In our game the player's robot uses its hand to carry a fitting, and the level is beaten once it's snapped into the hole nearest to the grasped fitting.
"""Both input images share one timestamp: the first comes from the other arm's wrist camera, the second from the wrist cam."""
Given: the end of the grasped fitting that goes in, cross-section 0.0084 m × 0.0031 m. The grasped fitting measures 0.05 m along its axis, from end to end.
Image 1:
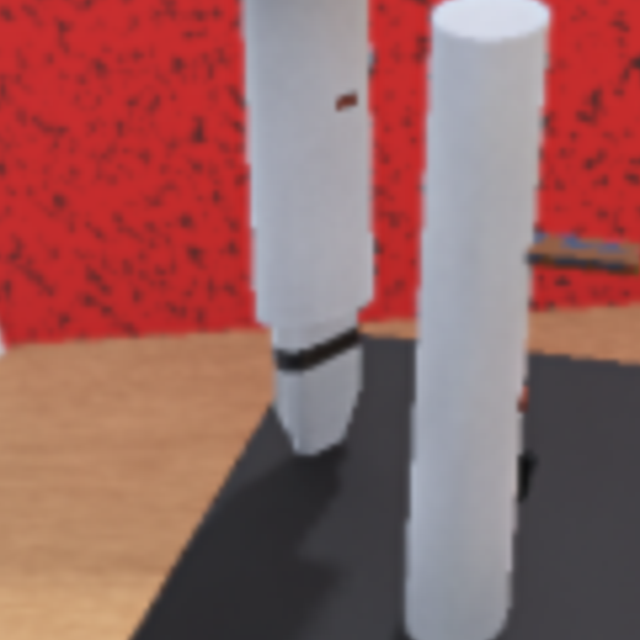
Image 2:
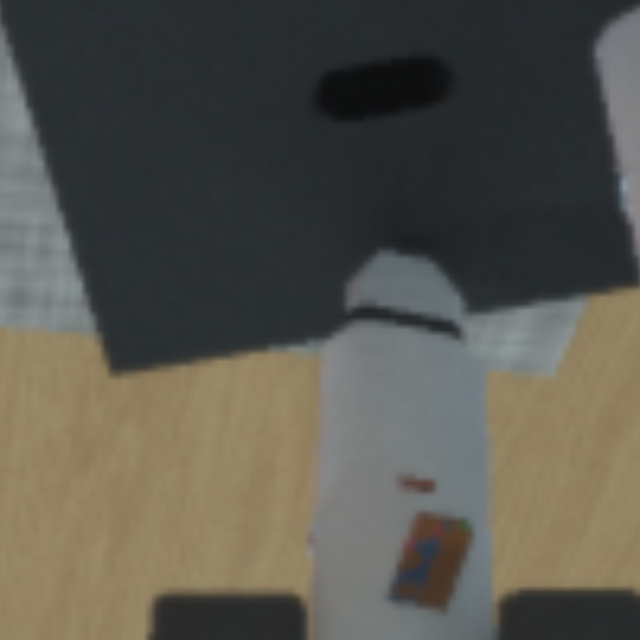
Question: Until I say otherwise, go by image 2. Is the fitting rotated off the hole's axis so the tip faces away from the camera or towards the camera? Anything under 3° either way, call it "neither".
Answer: Towards
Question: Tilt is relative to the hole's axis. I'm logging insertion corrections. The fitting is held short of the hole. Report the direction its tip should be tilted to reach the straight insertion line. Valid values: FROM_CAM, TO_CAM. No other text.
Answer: FROM_CAM
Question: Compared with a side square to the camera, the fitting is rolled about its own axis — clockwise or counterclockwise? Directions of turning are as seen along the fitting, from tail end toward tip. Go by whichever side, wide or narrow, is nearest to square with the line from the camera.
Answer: Clockwise
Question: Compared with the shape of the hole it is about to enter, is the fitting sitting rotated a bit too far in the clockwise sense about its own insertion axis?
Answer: Yes
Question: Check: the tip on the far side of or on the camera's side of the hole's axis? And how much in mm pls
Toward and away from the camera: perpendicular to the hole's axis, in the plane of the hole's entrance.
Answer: 14.0 mm to the far side
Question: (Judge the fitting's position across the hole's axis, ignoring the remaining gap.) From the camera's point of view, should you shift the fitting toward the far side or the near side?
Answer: The near side
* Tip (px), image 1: (319, 444)
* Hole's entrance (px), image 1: (500, 474)
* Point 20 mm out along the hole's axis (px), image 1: (517, 220)
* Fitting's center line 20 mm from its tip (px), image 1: (311, 188)
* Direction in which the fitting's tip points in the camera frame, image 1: [0.01, 0.92, 0.39]
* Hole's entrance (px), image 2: (383, 92)
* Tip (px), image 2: (404, 265)
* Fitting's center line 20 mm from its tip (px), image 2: (403, 452)
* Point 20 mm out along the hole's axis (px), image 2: (390, 251)
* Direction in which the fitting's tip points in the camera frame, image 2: [0.01, -0.60, 0.80]
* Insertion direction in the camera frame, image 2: [-0.02, -0.54, 0.84]
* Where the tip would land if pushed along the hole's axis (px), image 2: (404, 263)
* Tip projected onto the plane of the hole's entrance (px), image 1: (319, 447)
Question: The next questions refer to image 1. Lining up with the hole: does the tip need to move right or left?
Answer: Right
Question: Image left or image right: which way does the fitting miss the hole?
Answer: Image left
